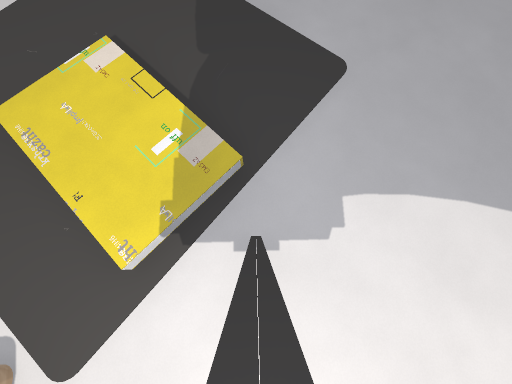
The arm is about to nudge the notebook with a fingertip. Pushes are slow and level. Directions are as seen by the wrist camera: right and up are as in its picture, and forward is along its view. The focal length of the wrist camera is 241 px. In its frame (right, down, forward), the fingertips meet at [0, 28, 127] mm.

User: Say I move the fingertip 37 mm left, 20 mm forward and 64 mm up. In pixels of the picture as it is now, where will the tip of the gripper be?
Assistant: [194, 134]

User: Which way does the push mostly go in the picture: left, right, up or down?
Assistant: up

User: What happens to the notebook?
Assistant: It slides, and turns counterclockwise by about 20° (seen from above).
